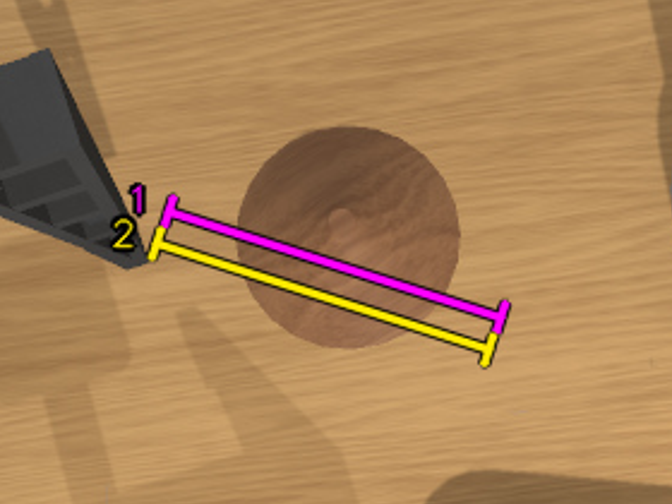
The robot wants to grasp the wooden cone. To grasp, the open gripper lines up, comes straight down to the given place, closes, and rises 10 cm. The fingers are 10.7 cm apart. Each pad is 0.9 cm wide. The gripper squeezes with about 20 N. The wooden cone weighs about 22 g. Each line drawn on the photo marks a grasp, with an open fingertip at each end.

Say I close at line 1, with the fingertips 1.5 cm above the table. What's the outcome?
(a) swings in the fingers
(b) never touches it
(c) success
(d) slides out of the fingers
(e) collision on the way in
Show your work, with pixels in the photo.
Open fingertips: [168, 211] and [500, 317]
Way in: clear.
The fingers overlap it by 0.6 cm from their tips.
They meet a corner or a slope.
That's too steep for friction to hold.
Answer: d
